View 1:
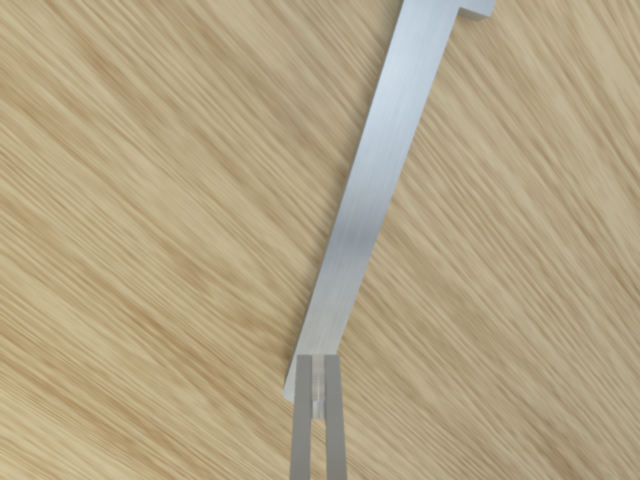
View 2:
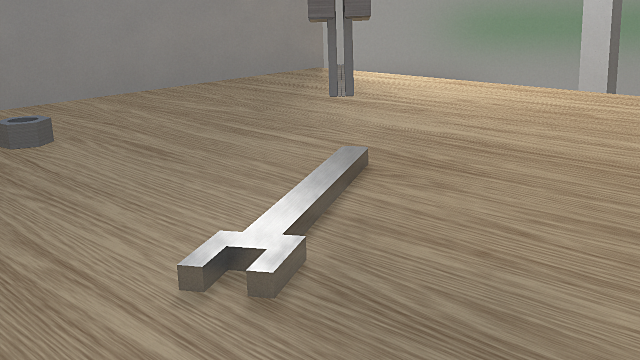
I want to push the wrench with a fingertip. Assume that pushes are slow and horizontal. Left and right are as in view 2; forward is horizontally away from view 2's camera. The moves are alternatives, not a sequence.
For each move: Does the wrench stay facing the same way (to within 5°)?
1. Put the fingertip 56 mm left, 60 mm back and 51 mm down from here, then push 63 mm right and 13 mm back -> No.
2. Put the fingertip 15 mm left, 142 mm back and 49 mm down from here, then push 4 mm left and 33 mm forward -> Yes.
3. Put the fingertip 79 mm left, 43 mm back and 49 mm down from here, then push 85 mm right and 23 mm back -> No.
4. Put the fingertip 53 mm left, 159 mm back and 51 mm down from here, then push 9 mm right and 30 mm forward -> Yes.
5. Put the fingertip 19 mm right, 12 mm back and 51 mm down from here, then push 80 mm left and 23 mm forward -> No.
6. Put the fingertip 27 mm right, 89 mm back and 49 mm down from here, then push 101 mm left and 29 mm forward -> No.
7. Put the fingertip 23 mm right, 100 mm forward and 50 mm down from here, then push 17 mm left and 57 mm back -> Yes.
